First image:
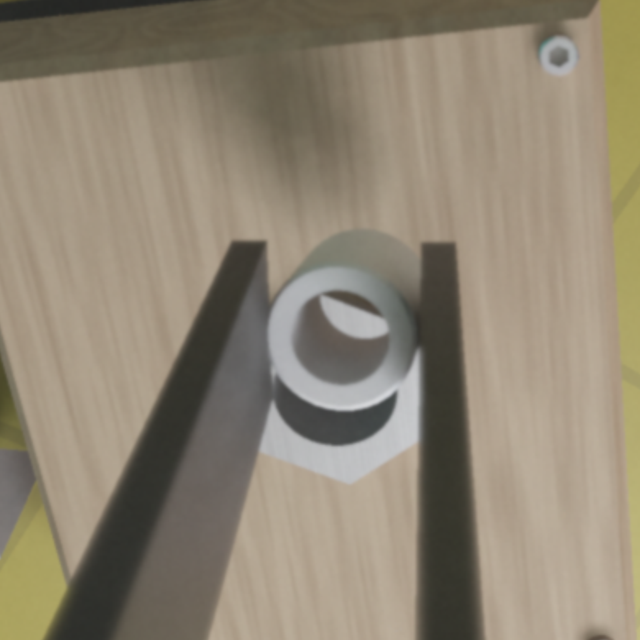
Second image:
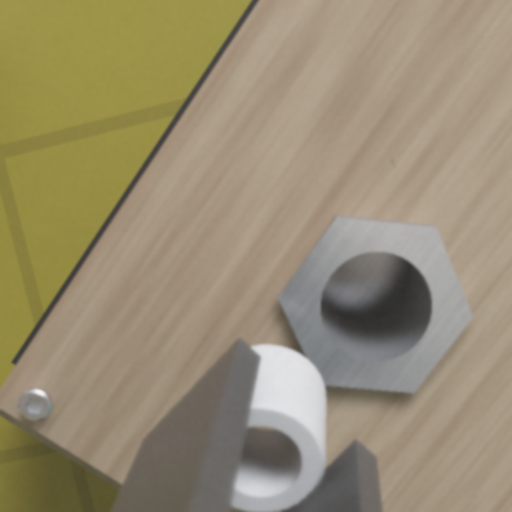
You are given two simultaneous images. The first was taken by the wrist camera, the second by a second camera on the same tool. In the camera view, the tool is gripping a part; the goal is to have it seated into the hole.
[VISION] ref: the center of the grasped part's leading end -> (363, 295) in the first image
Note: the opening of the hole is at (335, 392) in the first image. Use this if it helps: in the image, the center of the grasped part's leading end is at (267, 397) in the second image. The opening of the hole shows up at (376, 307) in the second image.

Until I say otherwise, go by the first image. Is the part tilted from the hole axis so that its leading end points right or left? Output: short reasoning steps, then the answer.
Leading end at (363, 295)
10 mm back along its center line: (349, 320)
If it were straight, that would be at (359, 335)
The difference has a component of 11.3 px left
At about 9.29 px/mm, that's 11.3 / 9.29 = 1.2 mm
Its rear end leans asin(1.2 / 10) = 7° that way, so its leading end points right
So: Right
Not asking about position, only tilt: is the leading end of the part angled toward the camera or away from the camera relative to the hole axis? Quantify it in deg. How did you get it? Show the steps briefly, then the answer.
Leading end at (363, 295)
10 mm back along its center line: (349, 320)
If it were straight, that would be at (359, 335)
The difference has a component of 13.0 px toward the camera
At about 8.27 px/mm, that's 13.0 / 8.27 = 1.6 mm
Its rear end leans asin(1.6 / 10) = 9° that way, so its leading end points away from the camera
So: Away, 9 degrees
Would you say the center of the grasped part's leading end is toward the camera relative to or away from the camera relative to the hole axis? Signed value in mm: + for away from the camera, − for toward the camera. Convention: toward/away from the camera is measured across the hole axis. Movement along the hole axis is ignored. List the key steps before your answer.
The first image: leading end at (363, 295), hole at (335, 392)
The second image: leading end at (267, 397), hole at (376, 307)
Let g be the gap along the axis, d the offset away from the first image's camera, and s the offset to the right in the first image
s ≈ 1.9 mm
In the first image it looks -11.4 mm out along the axis: 0.51 g + 0.86 d - 0.01 s = -11.4
In the second image it looks -18.4 mm across the axis (right is positive): 0.96 d - 0.28 s = -18.4
Solving: g = 9.1 mm, d = -18.6 mm
So: -18.6
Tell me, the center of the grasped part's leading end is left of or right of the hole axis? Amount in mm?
Right, 1.9 mm
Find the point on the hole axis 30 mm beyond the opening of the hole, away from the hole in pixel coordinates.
(314, 536)
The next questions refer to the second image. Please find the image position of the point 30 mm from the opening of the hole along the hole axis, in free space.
(400, 364)
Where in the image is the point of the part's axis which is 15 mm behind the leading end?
(261, 456)
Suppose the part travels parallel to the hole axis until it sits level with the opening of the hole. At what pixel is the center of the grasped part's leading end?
(268, 378)
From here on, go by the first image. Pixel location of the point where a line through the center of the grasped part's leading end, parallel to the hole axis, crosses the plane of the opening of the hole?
(367, 263)
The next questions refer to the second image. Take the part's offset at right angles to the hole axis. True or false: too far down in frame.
True
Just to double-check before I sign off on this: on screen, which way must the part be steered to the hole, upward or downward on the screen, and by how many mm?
Upward, 10.3 mm
